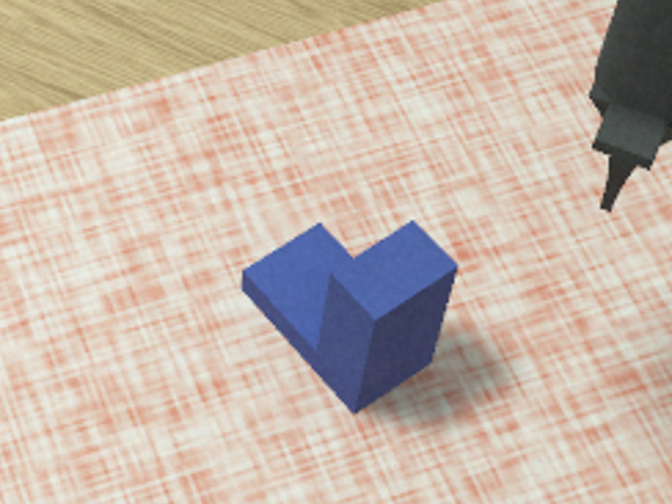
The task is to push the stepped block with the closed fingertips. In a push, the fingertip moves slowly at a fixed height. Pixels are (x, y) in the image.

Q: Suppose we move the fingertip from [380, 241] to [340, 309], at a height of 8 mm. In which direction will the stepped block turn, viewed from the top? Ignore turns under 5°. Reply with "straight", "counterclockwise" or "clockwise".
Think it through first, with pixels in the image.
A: In the image, it goes mostly down.
The center of mass is at [364, 312]. Projected to the push's height, it's at [358, 339].
The push's line passes left of the center of mass.
Pushing down, left of the center of mass, turns it counterclockwise.
Answer: counterclockwise
